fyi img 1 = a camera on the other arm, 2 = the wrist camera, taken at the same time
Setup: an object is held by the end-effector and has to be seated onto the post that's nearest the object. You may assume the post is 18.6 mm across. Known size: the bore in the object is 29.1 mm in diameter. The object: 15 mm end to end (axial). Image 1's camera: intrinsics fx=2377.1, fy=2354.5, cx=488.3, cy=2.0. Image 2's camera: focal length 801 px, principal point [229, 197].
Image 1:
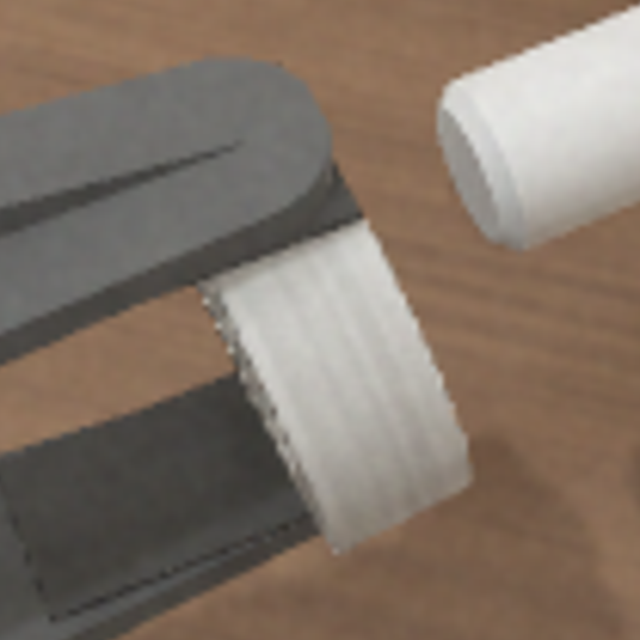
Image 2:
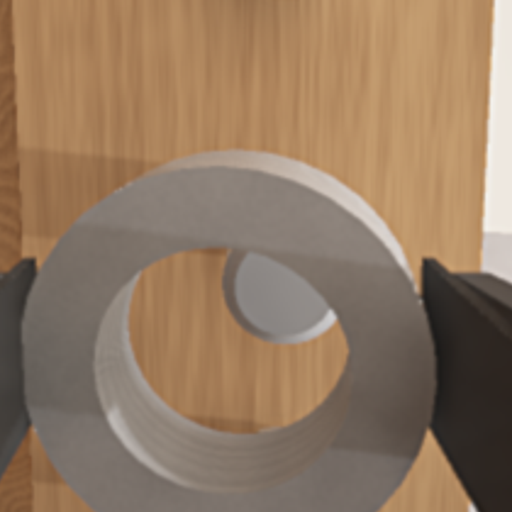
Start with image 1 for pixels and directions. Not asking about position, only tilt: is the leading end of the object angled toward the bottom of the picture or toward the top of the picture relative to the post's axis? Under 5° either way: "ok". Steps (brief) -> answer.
Leading end at [365, 275]
10 mm back along its center line: [276, 320]
If it were straight, that would be at [274, 314]
The difference has a component of 6.3 px toward the bottom of the picture
At about 9.99 px/mm, that's 6.3 / 9.99 = 0.6 mm
Its rear end leans asin(0.6 / 10) = 3° that way, so its leading end points toward the top of the picture
Answer: ok
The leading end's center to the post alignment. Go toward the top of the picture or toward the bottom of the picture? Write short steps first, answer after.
Leading end at [365, 275], post at [467, 174]
Gap along the axis ≈ 12.8 mm
Pushed straight on, it lands at [480, 226]
Its miss has a component of 53.0 px toward the bottom of the picture
Scale that way ≈ 9.83 px/mm
Offset = 53.0 / 9.83 = 5.4 mm
Answer: Up
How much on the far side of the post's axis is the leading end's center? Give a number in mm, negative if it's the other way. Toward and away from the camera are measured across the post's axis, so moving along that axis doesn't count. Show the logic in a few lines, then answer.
Image 1: leading end at [365, 275], post at [467, 174]
Image 2: leading end at [237, 329], post at [285, 287]
Let g be the gap along the axis, d the offset away from image 1's camera, and s the offset downward in image 1
s ≈ 5.4 mm
In image 1 it looks 13.4 mm out along the axis: 0.98 g + 0.22 d = 13.4
In image 2 it looks -6.7 mm across the axis (right is positive): -0.78 d - 0.62 s = -6.7
Solving: g = 12.7 mm, d = 4.3 mm
Answer: 4.3
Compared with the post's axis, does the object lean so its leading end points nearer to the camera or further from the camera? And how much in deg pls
Nearer, 4°
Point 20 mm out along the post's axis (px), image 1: [284, 251]
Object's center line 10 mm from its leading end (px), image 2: [226, 358]
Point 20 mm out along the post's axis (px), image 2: [288, 331]
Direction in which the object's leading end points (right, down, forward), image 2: [0.13, -0.17, 0.98]
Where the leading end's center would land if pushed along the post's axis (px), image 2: [240, 301]
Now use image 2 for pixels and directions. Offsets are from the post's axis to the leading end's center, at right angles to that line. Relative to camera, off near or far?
Far
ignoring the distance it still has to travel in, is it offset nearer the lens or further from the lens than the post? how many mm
further from the lens, 2.3 mm
